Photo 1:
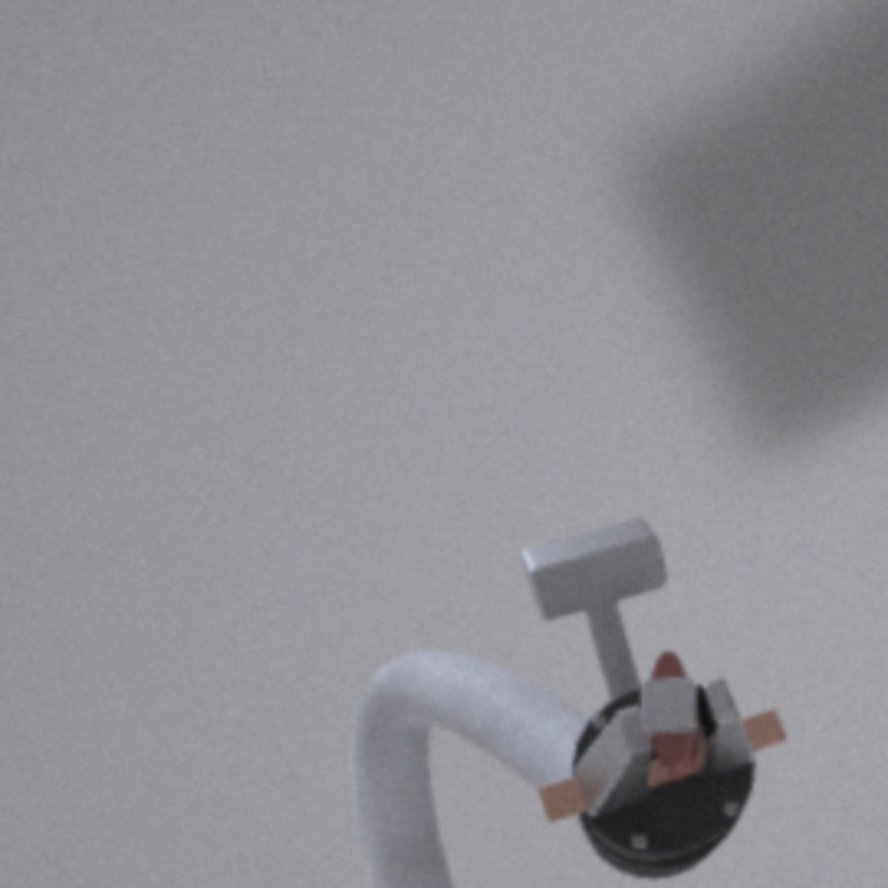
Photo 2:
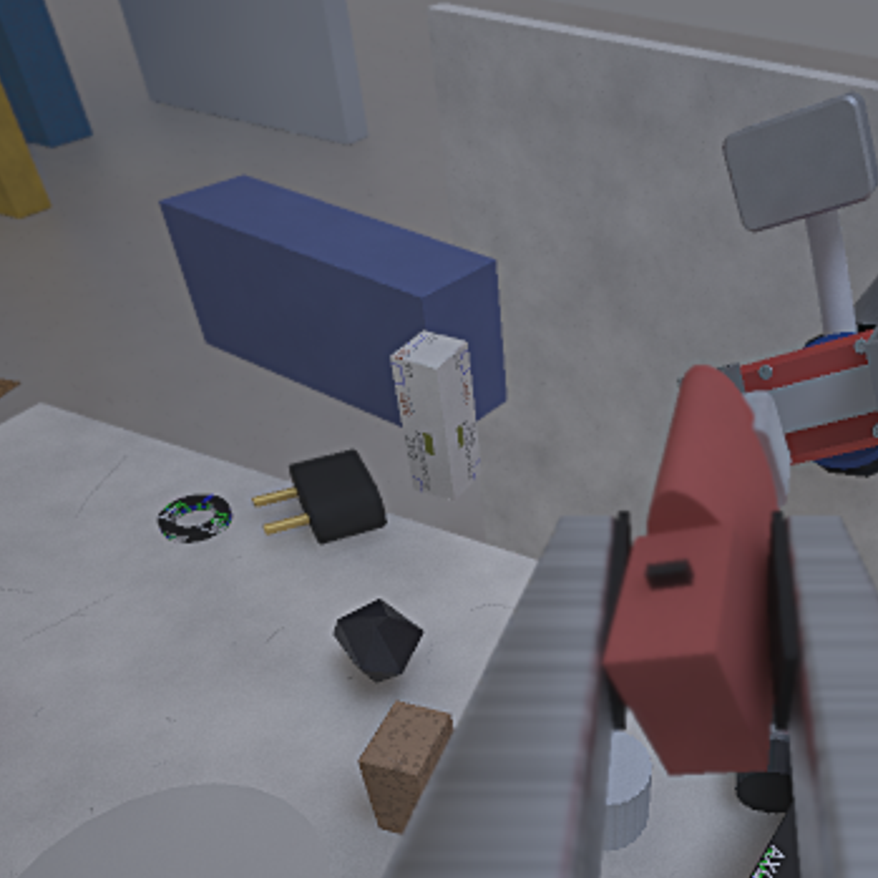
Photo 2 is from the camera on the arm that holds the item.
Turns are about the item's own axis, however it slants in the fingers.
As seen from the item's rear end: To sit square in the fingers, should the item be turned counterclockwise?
No

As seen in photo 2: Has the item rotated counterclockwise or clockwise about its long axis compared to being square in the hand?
Counterclockwise
